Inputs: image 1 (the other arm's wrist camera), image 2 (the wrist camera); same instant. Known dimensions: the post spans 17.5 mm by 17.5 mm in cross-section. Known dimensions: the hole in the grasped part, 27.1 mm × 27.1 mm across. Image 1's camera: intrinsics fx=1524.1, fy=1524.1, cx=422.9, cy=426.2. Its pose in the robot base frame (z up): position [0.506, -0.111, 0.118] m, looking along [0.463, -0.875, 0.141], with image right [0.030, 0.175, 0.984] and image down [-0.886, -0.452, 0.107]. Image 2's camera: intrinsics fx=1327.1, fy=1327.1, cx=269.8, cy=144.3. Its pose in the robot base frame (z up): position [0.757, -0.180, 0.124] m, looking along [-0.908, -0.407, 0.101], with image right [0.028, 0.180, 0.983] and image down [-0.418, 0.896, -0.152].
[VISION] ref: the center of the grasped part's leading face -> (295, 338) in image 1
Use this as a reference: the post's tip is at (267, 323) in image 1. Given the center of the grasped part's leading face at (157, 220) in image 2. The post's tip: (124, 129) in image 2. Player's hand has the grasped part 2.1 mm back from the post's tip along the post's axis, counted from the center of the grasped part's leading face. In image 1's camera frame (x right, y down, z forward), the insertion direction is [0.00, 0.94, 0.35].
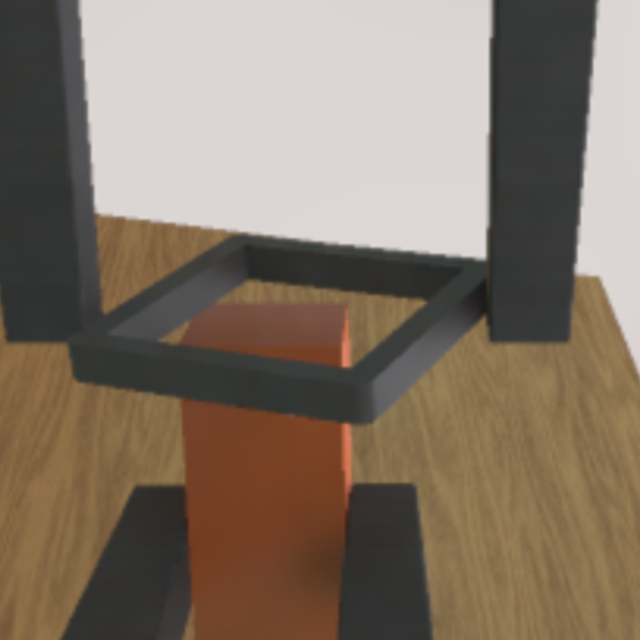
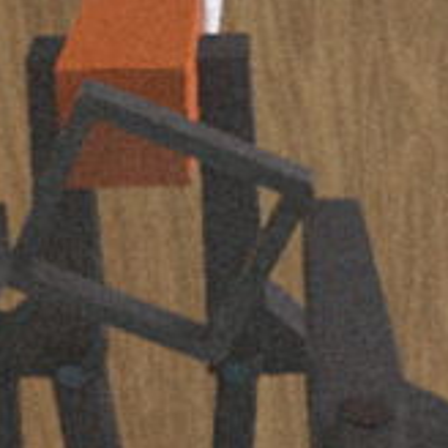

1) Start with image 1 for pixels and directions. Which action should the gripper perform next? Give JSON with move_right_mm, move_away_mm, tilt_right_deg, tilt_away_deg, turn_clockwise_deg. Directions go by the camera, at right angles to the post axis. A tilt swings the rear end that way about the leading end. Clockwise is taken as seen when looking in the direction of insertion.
{"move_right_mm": -3.0, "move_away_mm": 13.1, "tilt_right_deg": 4, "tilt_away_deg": 6, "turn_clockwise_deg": -25}
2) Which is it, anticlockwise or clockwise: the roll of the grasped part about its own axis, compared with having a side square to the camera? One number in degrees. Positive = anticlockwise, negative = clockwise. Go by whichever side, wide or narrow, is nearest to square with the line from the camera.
-31
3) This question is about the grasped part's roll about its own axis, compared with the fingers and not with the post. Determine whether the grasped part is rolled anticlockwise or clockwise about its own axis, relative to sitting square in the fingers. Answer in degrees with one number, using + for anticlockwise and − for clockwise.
-25
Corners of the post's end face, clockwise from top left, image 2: (54, 69), (186, 67), (190, 186), (64, 188)
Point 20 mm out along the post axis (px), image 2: (108, 192)
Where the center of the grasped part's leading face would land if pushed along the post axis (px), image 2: (159, 213)
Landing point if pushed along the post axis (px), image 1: (296, 358)
